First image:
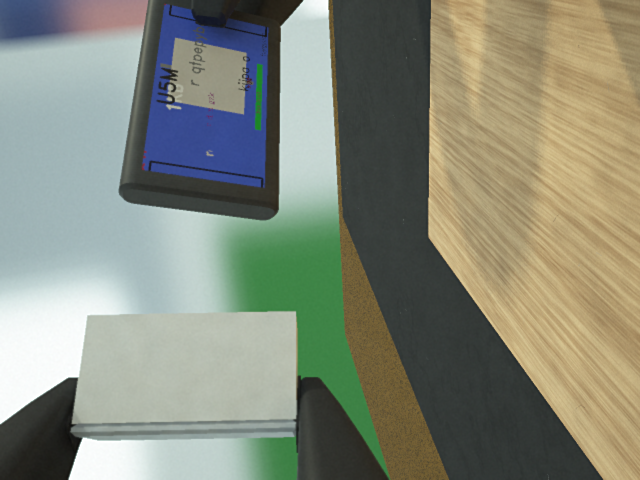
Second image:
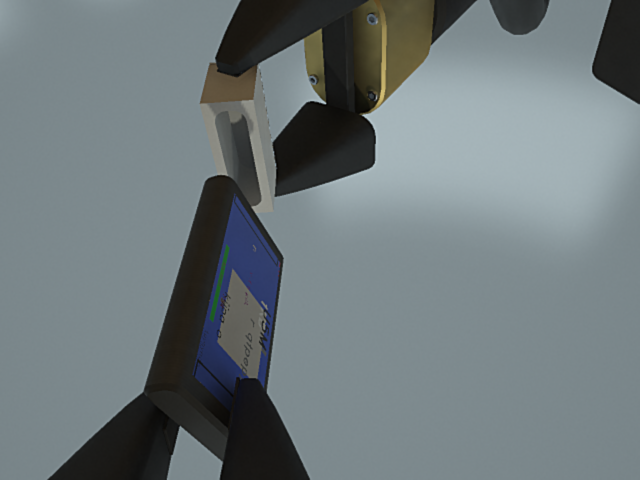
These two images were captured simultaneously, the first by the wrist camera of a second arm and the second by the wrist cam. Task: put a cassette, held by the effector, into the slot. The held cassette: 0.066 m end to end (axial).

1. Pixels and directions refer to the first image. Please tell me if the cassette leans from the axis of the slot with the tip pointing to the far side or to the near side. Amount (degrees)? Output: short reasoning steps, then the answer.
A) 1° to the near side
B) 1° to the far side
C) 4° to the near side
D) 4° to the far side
Tip at x=201, y=205
50 mm back along its center line: x=213, y=56
If it were straight, that would be at x=211, y=48
The difference has a component of 7.4 px to the far side
At about 2.34 px/mm, that's 7.4 / 2.34 = 3.2 mm
Its tail end leans asin(3.2 / 50) = 4° that way, so its tip points to the near side
Answer: C
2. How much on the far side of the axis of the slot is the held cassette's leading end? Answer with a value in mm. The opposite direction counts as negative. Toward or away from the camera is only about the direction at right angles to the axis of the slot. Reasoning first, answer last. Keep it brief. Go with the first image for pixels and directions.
The first image: tip at x=201, y=205, slot at x=198, y=322
The second image: tip at x=246, y=222, slot at x=239, y=162
Let g be the gap along the axis, d the offset away from the first image's camera, and s the offset to the right in the first image
s ≈ -1.2 mm
In the first image it looks 29.0 mm out along the axis: 0.97 g - 0.25 d = 29.0
In the second image it looks 4.5 mm across the axis (right is positive): -0.89 d - 0.46 s = 4.5
Solving: g = 28.8 mm, d = -4.4 mm
Answer: -4.4
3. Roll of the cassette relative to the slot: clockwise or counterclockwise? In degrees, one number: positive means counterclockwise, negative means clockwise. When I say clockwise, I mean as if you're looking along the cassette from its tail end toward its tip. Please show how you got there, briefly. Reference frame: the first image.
Across its tip, its midline runs from x=122, y=195 to x=273, y=215
Matched to the slot, that would run from x=125, y=206 to x=275, y=204
So it's rolled about 17° counterclockwise
Answer: 17
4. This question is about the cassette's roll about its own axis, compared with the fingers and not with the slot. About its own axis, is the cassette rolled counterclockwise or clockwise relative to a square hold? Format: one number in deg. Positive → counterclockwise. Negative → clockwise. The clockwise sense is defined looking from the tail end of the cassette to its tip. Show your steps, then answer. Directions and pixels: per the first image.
Across its tip, its midline runs from x=122, y=195 to x=273, y=215
Square in the fingers, that would run from x=127, y=208 to x=275, y=202
So it's rolled about 20° counterclockwise
Answer: 20
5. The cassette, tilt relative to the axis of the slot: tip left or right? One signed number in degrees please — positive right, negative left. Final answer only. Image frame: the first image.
-1
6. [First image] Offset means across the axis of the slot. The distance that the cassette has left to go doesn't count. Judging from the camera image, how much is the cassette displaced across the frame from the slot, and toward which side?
1.2 mm toward the left
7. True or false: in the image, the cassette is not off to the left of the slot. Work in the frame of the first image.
False
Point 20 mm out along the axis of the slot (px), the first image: x=203, y=244
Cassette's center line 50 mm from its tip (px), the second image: x=217, y=368
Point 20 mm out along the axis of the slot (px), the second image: x=234, y=202
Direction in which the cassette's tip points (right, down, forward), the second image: [0.05, -0.71, 0.70]
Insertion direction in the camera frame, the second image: [-0.01, -0.71, 0.70]
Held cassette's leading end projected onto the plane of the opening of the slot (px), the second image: x=253, y=162
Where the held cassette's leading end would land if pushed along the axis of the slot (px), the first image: x=193, y=317
